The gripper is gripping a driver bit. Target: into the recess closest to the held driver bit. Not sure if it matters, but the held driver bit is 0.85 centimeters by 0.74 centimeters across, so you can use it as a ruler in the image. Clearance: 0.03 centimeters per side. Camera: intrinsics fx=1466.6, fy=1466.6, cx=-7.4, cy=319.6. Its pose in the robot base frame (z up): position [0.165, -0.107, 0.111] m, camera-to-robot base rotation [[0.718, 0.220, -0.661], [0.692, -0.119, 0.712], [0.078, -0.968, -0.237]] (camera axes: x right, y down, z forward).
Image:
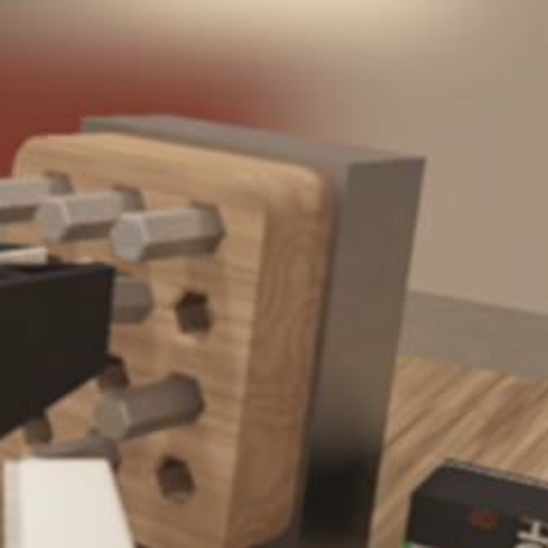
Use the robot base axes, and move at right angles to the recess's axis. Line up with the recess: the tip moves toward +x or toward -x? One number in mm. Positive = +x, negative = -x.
4.6
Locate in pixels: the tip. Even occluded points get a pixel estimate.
(138, 300)
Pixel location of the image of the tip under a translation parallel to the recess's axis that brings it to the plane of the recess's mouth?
(171, 294)
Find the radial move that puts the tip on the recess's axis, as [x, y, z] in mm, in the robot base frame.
[4.6, 0.0, -2.9]
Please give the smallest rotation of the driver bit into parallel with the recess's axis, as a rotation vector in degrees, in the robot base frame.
[6, 0, 0]
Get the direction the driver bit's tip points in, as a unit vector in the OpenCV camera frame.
[0.68, -0.02, 0.73]
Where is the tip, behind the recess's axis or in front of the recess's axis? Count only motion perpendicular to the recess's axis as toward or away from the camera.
behind
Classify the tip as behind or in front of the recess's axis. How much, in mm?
behind, 3.3 mm
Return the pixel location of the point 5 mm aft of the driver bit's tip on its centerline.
(120, 300)
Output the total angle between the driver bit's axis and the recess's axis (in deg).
6°
